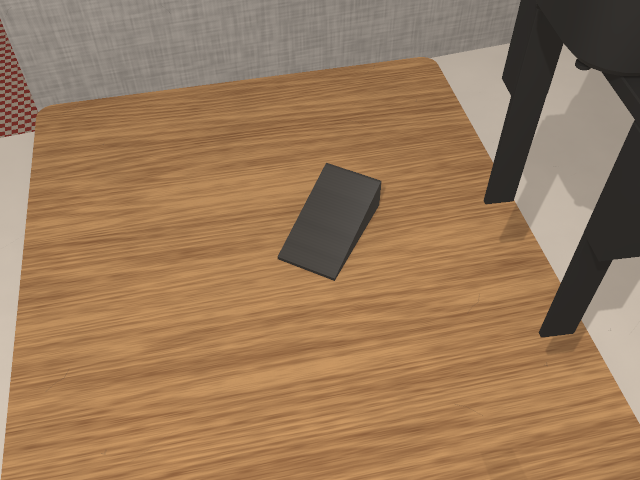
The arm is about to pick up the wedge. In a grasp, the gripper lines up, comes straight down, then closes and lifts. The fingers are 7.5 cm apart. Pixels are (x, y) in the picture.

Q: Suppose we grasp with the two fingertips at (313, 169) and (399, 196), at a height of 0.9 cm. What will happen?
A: It slips out as the fingers close.
